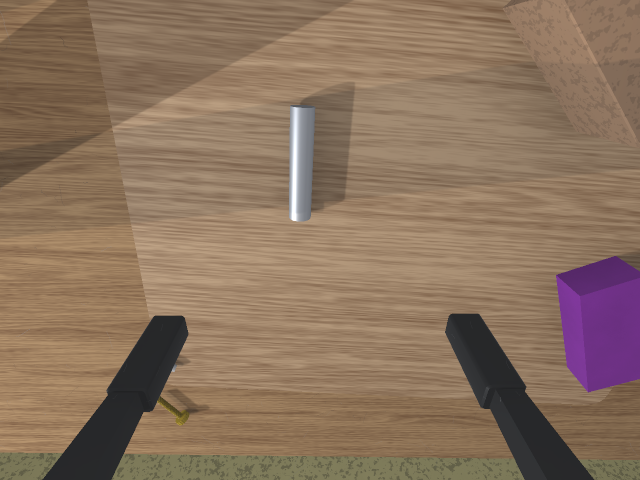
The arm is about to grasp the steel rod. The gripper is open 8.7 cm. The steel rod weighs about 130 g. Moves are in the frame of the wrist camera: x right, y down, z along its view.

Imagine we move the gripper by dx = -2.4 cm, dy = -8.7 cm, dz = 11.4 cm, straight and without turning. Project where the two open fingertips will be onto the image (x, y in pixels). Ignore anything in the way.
[217, 153] and [347, 153]

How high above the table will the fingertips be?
1.4 cm

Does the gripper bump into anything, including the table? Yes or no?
No

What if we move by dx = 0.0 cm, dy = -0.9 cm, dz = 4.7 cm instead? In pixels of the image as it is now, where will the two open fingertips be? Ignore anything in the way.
[225, 281] and [408, 280]

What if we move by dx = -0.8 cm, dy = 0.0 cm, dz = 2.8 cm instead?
[195, 308] and [402, 306]
